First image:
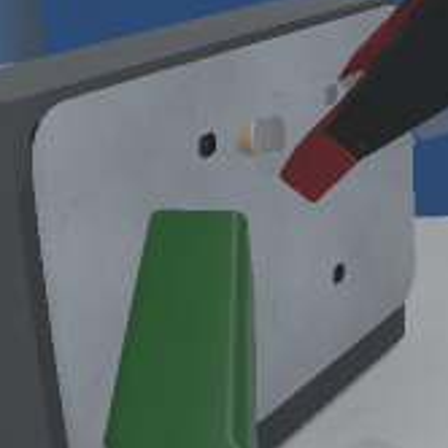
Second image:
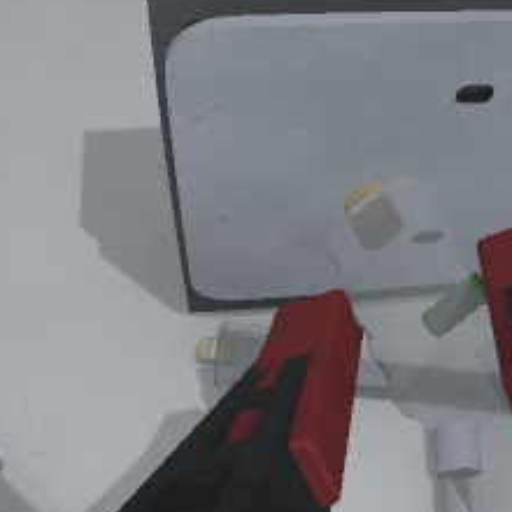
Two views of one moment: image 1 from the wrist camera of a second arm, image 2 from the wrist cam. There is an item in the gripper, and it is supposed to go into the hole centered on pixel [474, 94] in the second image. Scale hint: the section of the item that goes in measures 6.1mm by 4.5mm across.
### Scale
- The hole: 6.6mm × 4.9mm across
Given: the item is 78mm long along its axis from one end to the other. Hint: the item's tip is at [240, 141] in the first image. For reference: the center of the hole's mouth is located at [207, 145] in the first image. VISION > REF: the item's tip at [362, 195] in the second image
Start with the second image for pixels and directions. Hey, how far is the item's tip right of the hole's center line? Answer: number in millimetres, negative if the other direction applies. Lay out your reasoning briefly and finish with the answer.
Tip at [362, 195], hole at [474, 94]
Gap along the axis ≈ 23.7 mm
Pushed straight in, it lands at [340, 66]
Its miss has a component of 124.6 px left
Scale that way ≈ 6.22 px/mm
Offset = 124.6 / 6.22 = 20.0 mm
So: -20.0

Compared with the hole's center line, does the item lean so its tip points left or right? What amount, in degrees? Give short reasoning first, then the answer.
Tip at [362, 195]
30 mm back along its center line: [449, 363]
If it were straight, that would be at [398, 400]
The difference has a component of 60.5 px right
At about 8.46 px/mm, that's 60.5 / 8.46 = 7.2 mm
Its tail end leans asin(7.2 / 30) = 14° that way, so its tip points left
So: left, 14 deg

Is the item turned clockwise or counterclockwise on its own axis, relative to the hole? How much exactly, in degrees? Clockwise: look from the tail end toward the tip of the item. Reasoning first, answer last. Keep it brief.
Across its tip, its midline runs from [349, 205] to [374, 184]
Matched to the hole, that would run from [346, 198] to [377, 191]
So it's rolled about 42° counterclockwise
So: counterclockwise, 42 deg

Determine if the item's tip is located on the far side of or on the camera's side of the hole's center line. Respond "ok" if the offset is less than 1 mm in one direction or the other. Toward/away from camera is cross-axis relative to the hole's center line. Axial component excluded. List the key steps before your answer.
The second image: tip at [362, 195], hole at [474, 94]
The first image: tip at [240, 141], hole at [207, 145]
Let g be the gap along the axis, d the offset away from the second image's camera, and s the offset to the right in the second image
s ≈ -20.0 mm
In the second image it looks 9.0 mm out along the axis: 0.8 g + 0.6 d + 0.05 s = 9.0
In the first image it looks -1.3 mm across the axis (down is positive): 0.84 d - 0.55 s = -1.3
Solving: g = 23.5 mm, d = -14.6 mm
So: camera's side

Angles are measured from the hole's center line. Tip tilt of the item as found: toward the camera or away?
As found, the tip is tilted 11° away from the camera.

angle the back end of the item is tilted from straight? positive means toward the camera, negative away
+11°

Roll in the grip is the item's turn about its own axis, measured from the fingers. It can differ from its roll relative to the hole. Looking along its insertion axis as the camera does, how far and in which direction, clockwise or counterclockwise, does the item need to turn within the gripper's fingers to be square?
It needs to turn 18° clockwise in the fingers.

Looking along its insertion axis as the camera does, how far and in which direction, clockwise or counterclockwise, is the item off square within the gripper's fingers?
It's 18° counterclockwise off square in the fingers.
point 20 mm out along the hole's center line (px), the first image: [290, 153]
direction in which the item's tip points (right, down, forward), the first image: [-0.93, 0.20, 0.31]
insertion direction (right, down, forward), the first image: [-0.90, -0.07, 0.43]
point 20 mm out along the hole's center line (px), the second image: [502, 194]
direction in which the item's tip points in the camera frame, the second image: [-0.38, -0.59, 0.71]
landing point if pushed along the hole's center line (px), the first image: [136, 132]

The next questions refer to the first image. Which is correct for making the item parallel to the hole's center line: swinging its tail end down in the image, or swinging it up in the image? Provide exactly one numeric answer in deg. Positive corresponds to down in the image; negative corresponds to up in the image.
16

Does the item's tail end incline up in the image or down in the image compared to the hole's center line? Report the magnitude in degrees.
up, 16 deg

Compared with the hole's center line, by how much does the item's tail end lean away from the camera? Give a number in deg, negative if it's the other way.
6

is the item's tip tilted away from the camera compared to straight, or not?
no

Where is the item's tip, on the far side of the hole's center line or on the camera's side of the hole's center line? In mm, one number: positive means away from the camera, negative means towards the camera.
-24.7
